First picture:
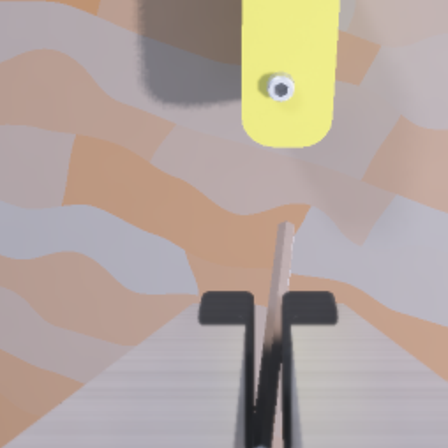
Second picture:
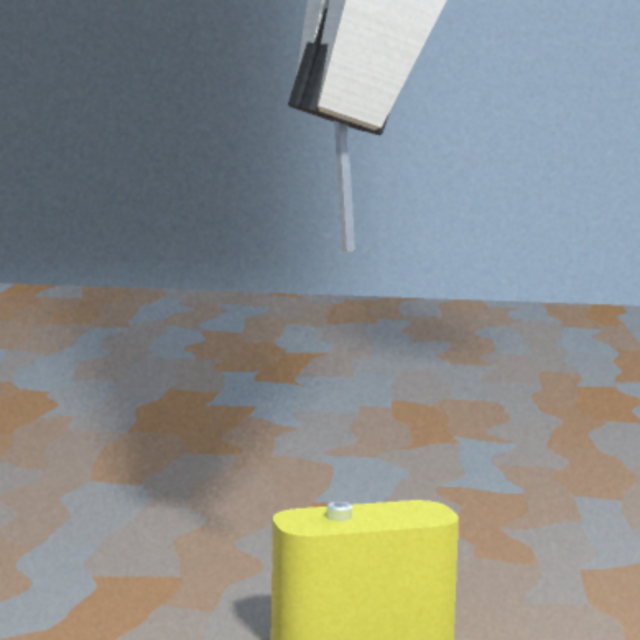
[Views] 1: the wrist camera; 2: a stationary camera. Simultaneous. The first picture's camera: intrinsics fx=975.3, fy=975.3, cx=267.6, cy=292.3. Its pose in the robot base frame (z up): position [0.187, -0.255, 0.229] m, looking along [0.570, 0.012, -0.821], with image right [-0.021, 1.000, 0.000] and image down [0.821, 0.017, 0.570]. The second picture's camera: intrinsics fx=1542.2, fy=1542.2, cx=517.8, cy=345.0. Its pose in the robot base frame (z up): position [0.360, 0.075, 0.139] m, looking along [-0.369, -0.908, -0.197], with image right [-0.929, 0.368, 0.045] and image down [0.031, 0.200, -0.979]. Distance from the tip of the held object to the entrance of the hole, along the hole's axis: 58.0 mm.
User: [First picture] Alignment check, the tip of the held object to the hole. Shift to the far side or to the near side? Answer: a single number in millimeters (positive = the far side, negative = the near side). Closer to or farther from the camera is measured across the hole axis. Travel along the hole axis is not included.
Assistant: 0.6
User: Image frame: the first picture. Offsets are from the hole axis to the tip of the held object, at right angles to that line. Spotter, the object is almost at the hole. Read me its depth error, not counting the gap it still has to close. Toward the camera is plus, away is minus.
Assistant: +0.6 mm
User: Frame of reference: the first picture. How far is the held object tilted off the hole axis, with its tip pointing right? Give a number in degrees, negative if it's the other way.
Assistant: 5
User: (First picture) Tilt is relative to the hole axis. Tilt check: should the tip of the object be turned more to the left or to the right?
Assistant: left
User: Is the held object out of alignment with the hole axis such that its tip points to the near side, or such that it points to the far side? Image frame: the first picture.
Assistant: Near side
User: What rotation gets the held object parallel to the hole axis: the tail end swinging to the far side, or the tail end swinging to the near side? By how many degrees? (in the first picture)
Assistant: 3° to the near side
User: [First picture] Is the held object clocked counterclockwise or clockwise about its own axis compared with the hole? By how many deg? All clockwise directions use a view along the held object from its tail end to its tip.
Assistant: Unclear from this view: somewhere between 19° clockwise and 11° counterclockwise. A closer look or another angle would help.
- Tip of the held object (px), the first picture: (286, 227)
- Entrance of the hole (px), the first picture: (280, 90)
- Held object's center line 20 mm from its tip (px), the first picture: (277, 304)
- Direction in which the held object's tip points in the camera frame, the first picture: [0.08, -0.62, 0.78]
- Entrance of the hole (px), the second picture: (339, 504)
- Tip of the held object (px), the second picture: (348, 251)
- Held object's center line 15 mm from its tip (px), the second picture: (344, 182)
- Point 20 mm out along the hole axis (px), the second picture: (341, 419)
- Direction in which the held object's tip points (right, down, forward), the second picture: [0.04, 0.99, 0.15]
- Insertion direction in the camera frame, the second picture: [-0.05, 0.98, 0.20]
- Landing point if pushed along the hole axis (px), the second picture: (342, 504)
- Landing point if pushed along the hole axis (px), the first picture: (282, 87)
